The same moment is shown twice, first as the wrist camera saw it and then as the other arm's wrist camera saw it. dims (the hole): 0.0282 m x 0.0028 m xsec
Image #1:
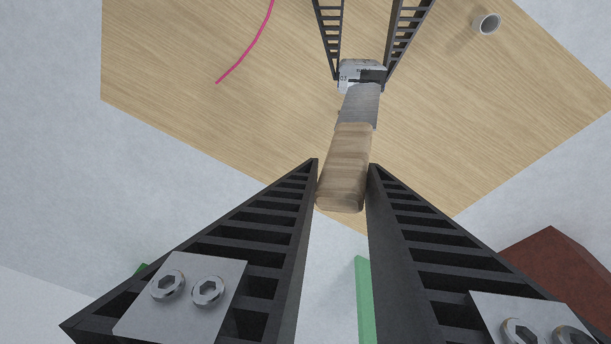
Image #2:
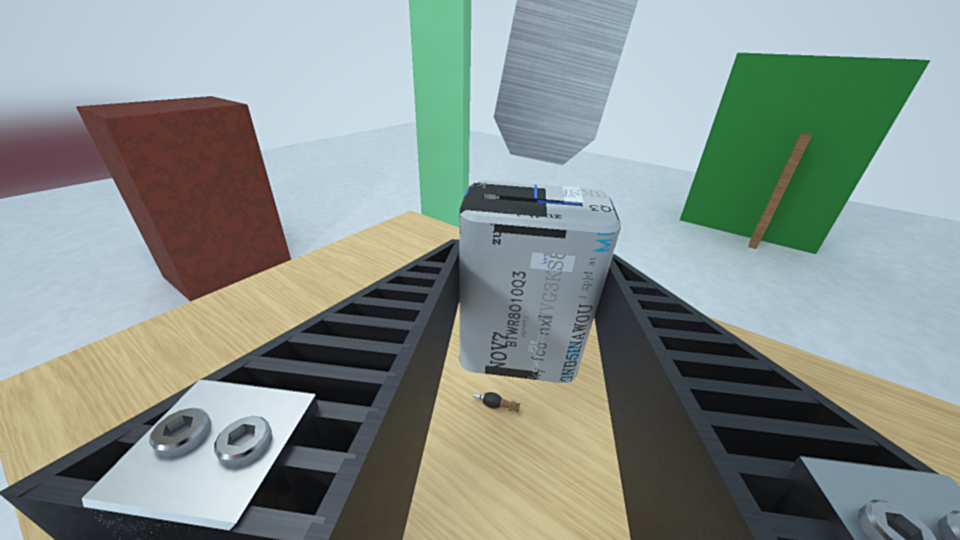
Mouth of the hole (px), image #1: (363, 81)
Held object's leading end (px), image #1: (365, 83)
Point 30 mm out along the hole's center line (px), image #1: (366, 87)
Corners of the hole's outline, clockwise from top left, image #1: (348, 78), (379, 80), (379, 83), (348, 82)
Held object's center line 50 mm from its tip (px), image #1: (358, 111)
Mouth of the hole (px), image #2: (532, 200)
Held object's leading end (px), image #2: (536, 159)
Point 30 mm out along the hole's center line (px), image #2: (547, 84)
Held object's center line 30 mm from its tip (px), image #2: (569, 30)
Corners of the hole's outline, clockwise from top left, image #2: (483, 194), (581, 202), (583, 206), (482, 198)
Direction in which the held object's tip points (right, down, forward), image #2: [-0.20, 0.90, 0.39]
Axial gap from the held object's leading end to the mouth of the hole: 11.7 mm
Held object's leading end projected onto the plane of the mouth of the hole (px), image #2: (531, 200)
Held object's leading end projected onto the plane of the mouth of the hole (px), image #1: (364, 81)
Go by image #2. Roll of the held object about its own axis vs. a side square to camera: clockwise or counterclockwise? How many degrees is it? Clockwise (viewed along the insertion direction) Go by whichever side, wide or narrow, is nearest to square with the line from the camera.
Counterclockwise, 13 degrees
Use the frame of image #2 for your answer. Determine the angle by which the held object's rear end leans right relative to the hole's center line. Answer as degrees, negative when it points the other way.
7
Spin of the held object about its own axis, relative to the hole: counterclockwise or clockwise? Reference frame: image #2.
Counterclockwise
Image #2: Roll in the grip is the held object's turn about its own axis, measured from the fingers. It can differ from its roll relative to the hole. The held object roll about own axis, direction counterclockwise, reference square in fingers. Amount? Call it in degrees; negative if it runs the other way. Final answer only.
10
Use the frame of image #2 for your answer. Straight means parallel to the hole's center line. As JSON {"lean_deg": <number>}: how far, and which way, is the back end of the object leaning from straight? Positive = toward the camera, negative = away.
{"lean_deg": -14}
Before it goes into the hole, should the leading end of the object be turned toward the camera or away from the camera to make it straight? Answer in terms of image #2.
away
